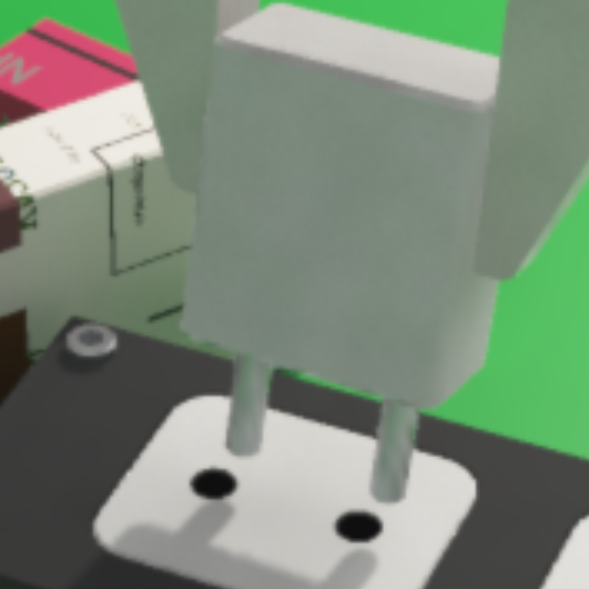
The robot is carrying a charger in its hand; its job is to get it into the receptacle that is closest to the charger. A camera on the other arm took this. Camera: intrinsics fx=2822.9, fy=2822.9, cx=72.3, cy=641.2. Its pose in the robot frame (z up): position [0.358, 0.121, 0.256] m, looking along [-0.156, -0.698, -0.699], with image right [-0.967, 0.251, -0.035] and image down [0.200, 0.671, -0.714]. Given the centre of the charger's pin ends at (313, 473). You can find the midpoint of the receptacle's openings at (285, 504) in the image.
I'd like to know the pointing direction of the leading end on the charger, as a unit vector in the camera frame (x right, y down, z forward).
[-0.08, 0.85, 0.51]
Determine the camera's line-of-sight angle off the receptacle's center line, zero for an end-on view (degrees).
48
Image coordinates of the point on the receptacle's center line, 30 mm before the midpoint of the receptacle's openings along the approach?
(290, 306)
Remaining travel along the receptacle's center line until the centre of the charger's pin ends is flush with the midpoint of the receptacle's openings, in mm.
5.1 mm
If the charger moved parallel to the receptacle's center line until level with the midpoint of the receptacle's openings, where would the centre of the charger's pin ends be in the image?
(312, 505)
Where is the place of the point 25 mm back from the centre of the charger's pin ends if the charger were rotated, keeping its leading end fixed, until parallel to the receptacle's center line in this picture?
(319, 307)
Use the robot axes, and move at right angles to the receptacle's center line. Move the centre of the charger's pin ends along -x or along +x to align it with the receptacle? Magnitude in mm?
3.1 mm +x
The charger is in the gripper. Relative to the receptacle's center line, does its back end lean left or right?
right
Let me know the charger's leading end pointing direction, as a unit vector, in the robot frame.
[0.17, 0.19, -0.97]
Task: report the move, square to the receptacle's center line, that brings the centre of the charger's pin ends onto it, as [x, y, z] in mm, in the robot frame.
[3.1, -1.1, 0.0]
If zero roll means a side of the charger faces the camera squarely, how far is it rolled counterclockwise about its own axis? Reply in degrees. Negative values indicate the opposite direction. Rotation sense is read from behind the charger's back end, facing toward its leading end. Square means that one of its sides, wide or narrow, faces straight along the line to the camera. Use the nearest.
-21
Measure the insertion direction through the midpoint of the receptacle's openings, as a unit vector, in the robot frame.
[0.00, 0.00, -1.00]
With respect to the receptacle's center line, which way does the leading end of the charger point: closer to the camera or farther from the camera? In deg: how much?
14 deg closer
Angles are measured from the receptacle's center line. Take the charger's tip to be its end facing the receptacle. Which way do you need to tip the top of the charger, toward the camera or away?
toward
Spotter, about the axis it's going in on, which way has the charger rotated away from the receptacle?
Clockwise
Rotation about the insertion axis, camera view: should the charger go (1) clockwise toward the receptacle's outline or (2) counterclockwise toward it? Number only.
2
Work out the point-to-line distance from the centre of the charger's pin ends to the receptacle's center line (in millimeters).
3.3
